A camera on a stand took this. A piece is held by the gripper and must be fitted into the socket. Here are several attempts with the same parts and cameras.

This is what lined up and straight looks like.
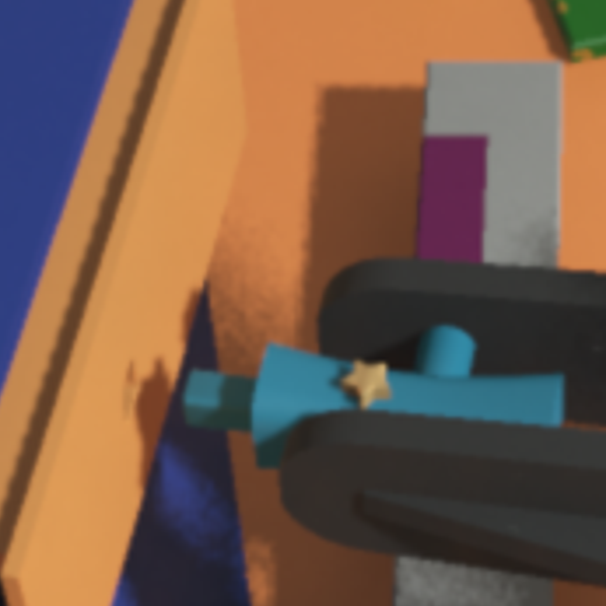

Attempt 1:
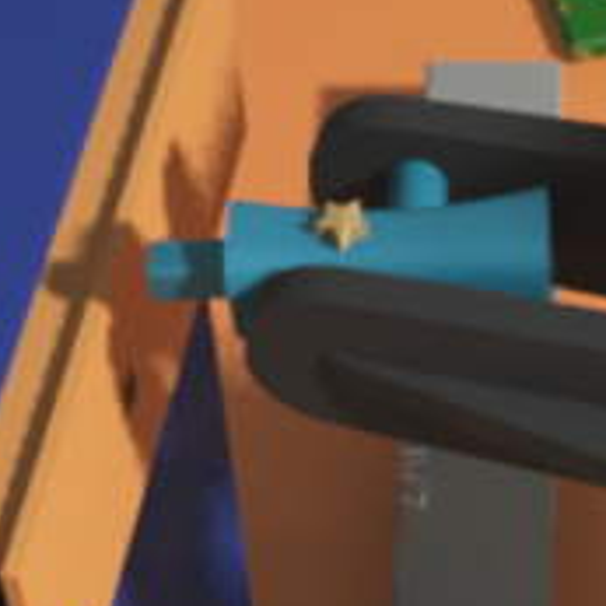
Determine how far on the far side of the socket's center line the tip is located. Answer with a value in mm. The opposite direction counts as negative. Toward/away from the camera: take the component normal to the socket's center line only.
-17.7
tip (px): [152, 271]
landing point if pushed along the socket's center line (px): [96, 265]
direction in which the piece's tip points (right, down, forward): [-0.98, 0.02, 0.17]

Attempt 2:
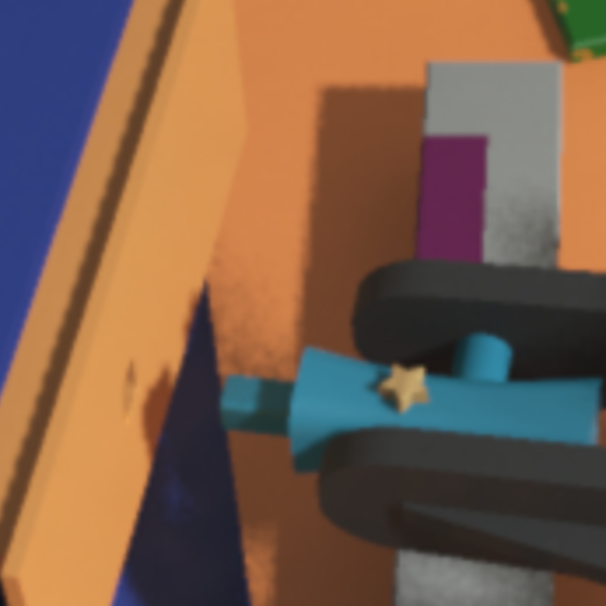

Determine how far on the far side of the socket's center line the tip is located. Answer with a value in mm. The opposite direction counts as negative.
0.0
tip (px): [225, 401]
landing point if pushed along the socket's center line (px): [130, 391]
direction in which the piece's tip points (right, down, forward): [-0.97, -0.12, 0.22]
